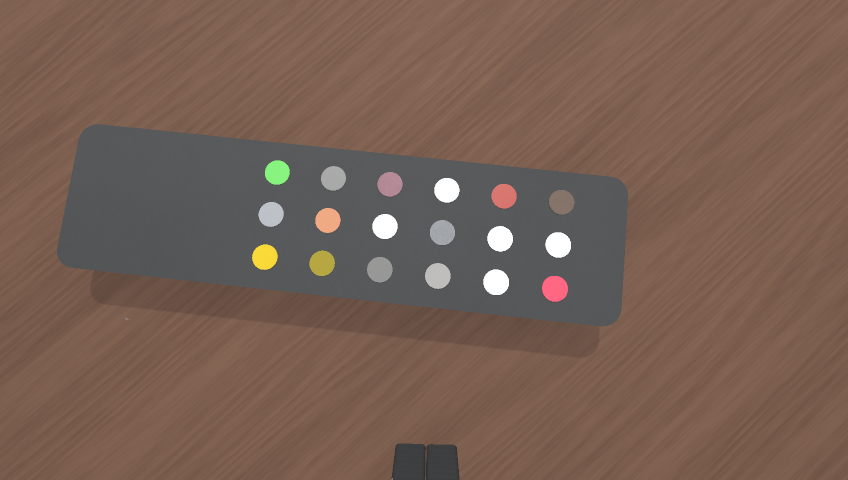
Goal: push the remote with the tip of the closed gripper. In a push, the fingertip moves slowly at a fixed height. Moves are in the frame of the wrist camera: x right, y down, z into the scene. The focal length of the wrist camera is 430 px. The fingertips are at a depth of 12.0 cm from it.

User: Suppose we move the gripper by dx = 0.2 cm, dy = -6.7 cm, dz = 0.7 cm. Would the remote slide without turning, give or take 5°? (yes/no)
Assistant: no

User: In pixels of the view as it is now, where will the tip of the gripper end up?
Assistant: (434, 217)

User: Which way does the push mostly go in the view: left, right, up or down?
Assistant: up

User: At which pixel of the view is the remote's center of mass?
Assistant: (347, 226)

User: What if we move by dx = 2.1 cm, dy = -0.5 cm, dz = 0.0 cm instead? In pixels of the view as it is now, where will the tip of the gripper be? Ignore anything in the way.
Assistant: (501, 438)
